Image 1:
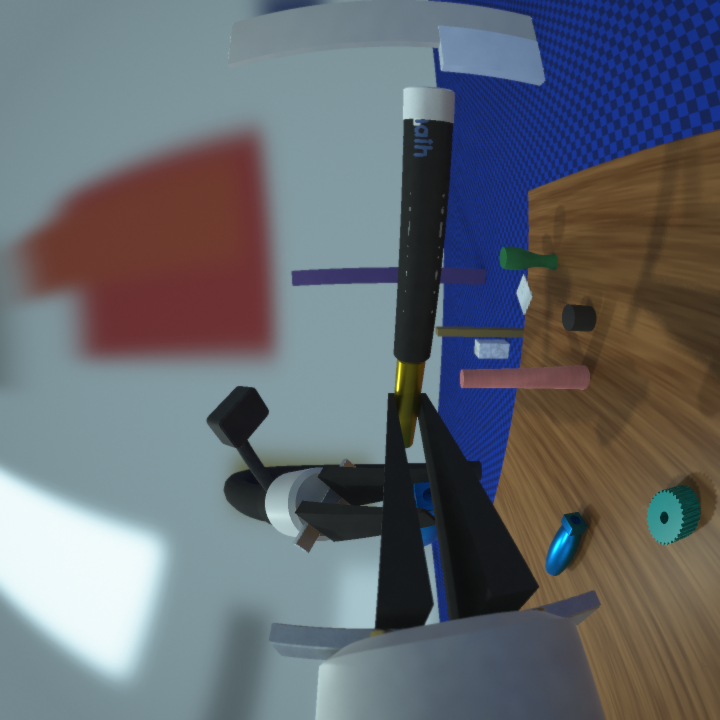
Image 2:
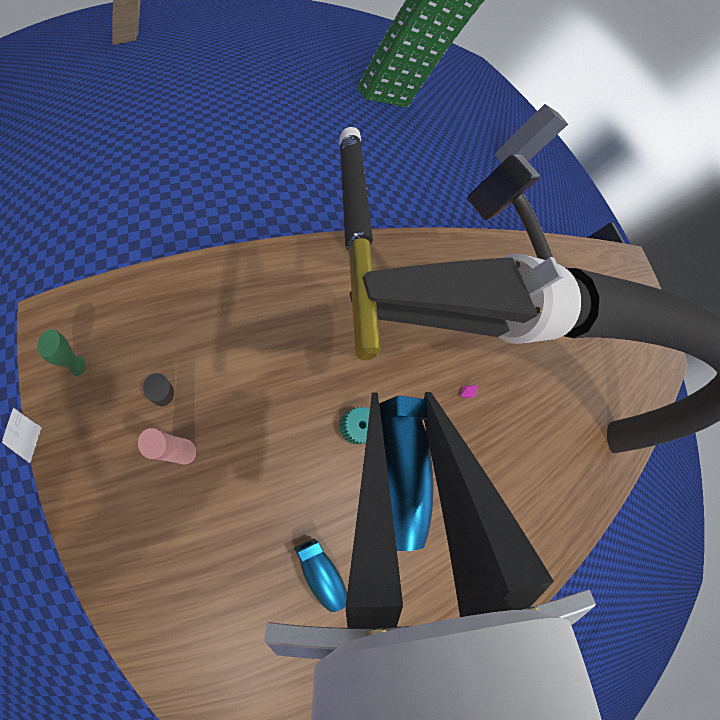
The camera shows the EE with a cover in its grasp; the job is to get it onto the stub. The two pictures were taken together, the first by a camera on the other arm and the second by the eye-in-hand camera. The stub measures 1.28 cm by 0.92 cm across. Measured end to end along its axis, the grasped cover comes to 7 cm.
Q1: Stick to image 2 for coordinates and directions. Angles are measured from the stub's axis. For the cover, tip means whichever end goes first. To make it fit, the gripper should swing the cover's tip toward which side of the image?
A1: Left
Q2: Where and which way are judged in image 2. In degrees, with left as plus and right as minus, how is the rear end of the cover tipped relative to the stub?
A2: +3.9°
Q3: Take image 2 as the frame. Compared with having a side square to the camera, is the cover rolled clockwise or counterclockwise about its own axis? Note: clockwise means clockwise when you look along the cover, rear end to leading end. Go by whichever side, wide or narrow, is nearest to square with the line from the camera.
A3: Clockwise
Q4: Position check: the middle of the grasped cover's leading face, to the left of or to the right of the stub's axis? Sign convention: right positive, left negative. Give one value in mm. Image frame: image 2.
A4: 12.7
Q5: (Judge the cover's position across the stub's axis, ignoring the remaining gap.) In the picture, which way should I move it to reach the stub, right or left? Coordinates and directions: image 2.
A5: left
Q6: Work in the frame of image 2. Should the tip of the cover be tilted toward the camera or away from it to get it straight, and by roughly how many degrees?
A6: Toward the camera, 1.9°
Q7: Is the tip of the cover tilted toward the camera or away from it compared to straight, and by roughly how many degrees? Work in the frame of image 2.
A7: Away from the camera, 1.9°
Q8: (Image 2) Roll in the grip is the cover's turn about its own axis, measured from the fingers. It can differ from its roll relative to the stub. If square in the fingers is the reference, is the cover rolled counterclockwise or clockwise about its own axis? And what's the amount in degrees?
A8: 27.5 deg clockwise
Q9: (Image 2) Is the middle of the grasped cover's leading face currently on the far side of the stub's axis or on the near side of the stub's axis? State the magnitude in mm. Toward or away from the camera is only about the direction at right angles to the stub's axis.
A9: 28.5 mm to the far side
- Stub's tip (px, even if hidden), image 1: [401, 444]
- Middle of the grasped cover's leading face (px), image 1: [434, 495]
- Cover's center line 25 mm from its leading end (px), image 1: [427, 512]
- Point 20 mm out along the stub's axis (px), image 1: [398, 464]
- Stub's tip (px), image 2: [368, 357]
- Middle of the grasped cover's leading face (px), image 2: [400, 402]
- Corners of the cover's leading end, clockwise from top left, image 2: [374, 404], [398, 394], [428, 399], [403, 408]
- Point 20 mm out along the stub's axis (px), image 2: [372, 403]
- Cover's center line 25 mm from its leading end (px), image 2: [402, 452]
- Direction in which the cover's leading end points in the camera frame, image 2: [0.00, -0.94, 0.34]
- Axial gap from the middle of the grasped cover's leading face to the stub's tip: 14.7 mm
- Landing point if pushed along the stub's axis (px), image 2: [397, 373]
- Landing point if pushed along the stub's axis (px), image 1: [439, 481]
